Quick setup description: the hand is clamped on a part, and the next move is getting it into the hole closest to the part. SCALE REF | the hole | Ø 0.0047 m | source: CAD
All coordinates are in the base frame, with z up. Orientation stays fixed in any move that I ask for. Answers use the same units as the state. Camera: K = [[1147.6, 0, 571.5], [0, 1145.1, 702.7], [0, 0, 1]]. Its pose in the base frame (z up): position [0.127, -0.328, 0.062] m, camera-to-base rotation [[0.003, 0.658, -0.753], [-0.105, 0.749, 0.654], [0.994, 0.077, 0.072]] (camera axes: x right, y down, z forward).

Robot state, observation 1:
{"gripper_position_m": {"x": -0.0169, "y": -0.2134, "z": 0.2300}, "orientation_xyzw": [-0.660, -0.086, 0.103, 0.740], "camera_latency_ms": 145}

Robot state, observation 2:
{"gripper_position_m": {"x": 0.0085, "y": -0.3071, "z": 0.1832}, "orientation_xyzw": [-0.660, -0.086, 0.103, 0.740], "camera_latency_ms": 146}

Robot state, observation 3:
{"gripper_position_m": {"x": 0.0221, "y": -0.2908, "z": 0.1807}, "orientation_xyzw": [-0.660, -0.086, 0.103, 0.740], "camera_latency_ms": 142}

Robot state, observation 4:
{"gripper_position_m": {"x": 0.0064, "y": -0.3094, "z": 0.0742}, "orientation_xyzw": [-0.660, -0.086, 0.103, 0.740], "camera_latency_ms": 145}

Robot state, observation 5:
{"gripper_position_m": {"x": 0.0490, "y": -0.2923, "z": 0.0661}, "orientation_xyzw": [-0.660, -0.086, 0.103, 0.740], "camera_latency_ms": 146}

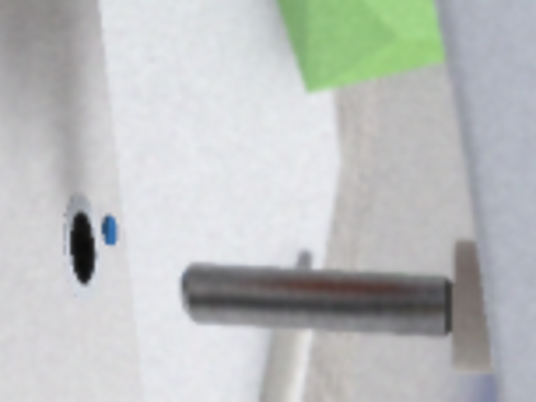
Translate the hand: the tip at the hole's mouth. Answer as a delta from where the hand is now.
{"x": -0.0018, "y": -0.0016, "z": -0.0071}

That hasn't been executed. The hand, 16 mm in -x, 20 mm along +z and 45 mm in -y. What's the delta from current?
{"x": -0.0160, "y": -0.0450, "z": 0.0200}
